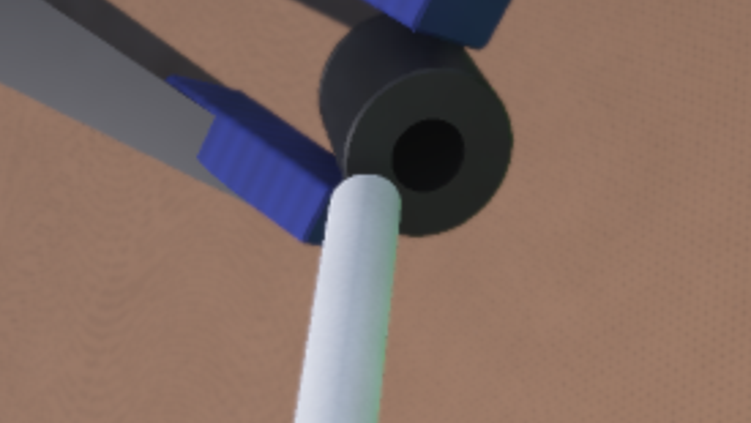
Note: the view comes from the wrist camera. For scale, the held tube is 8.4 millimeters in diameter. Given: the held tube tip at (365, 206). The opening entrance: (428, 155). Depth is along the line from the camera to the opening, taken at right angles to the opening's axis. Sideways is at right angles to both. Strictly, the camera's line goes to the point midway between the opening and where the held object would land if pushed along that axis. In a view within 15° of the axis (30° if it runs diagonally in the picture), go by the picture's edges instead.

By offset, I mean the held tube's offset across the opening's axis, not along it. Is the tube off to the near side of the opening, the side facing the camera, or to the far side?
far

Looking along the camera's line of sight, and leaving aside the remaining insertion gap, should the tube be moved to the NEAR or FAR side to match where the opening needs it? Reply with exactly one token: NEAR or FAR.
NEAR

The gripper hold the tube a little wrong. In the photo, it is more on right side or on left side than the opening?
Left side

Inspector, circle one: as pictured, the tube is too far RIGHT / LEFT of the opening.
Left

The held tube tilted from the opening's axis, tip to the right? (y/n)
Yes

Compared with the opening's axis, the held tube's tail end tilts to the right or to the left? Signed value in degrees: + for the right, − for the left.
-15.0

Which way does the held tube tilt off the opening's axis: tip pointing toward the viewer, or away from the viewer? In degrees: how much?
6.3 degrees toward

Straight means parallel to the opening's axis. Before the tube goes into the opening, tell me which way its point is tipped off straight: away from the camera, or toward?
Toward

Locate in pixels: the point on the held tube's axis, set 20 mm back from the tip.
(352, 302)

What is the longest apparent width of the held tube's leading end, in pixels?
71

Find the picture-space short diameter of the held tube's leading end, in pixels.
62

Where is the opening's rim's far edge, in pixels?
(441, 187)

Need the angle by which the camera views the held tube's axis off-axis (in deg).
31.1

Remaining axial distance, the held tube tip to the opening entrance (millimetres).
1.3 mm

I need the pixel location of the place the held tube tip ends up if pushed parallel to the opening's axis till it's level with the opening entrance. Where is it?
(363, 202)

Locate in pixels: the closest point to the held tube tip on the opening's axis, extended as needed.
(429, 159)
